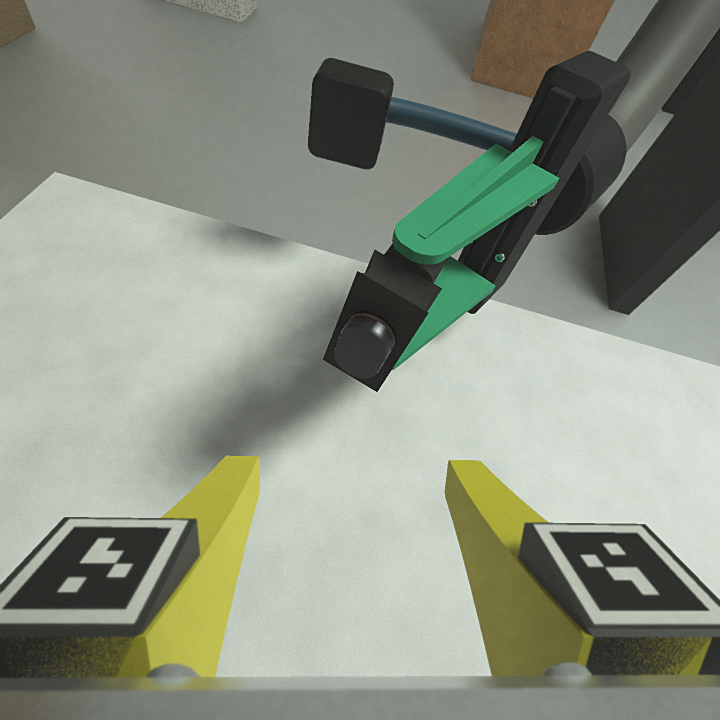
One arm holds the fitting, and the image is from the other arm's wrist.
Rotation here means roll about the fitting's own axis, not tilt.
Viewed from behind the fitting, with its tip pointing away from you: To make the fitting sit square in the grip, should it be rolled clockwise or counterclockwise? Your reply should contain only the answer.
clockwise
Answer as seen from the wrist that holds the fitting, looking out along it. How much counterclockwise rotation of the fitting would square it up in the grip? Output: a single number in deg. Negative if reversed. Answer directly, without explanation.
-6
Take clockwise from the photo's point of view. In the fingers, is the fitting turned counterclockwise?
no
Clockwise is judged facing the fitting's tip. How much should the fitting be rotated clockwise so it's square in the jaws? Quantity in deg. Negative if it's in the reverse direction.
-6
